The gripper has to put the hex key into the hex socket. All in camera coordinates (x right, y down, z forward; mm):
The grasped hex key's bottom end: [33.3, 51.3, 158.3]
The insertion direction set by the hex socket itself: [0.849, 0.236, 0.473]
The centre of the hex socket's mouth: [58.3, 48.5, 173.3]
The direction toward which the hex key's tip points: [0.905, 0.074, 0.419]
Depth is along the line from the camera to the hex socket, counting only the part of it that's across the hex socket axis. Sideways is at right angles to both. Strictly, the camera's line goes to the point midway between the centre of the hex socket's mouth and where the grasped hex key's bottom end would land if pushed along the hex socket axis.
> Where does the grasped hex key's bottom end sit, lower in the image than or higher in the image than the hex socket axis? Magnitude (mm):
Lower, 9.6 mm
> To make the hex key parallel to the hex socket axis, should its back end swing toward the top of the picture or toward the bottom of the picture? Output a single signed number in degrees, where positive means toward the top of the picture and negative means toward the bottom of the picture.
8.6
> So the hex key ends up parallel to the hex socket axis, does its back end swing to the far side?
No
